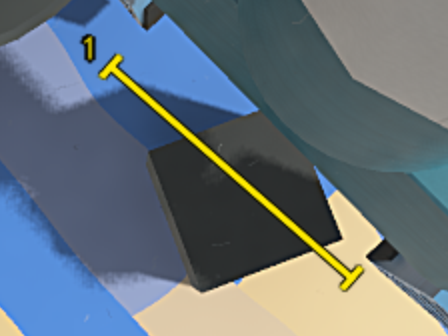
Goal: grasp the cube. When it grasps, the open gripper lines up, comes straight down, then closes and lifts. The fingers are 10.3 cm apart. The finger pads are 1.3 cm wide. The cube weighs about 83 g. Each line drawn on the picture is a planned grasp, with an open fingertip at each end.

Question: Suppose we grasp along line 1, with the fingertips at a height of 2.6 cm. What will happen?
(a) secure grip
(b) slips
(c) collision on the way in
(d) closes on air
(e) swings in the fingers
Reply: a
